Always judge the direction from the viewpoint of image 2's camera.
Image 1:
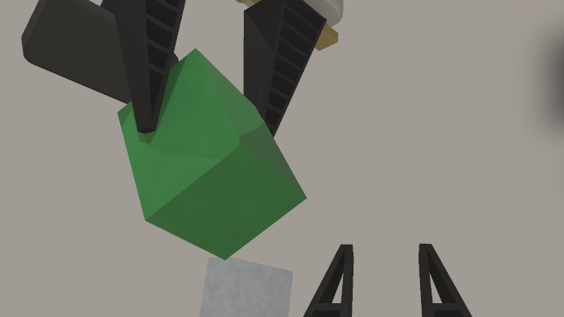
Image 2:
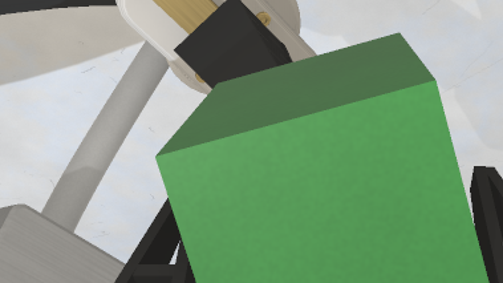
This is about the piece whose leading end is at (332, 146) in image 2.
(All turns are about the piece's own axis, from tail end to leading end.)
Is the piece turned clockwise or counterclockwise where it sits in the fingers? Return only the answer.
counterclockwise

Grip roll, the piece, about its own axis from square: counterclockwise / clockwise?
counterclockwise
